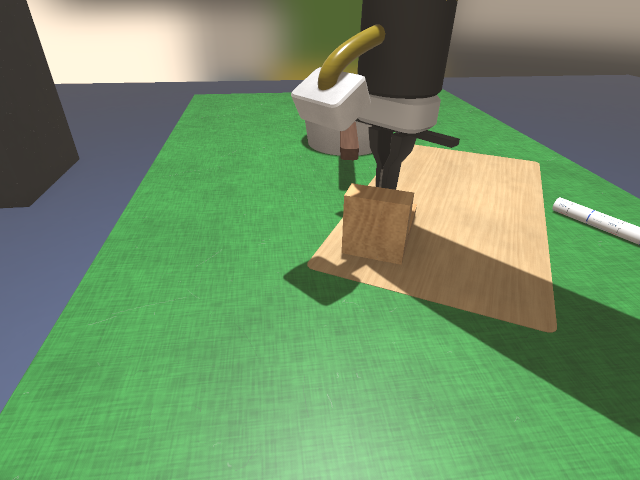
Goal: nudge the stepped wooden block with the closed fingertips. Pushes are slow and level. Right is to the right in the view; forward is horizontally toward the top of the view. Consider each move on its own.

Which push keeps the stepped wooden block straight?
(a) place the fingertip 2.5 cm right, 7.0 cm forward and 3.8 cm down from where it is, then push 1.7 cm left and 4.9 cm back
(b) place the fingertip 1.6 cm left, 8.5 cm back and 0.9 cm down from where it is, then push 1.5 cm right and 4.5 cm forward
(a)

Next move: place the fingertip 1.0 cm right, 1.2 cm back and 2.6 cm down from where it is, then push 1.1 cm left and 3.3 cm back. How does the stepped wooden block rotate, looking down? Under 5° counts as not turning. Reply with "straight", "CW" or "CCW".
CW

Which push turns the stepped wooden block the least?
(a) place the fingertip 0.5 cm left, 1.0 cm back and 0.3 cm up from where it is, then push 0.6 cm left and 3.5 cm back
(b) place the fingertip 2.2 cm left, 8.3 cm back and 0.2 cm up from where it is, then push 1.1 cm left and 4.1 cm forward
(a)
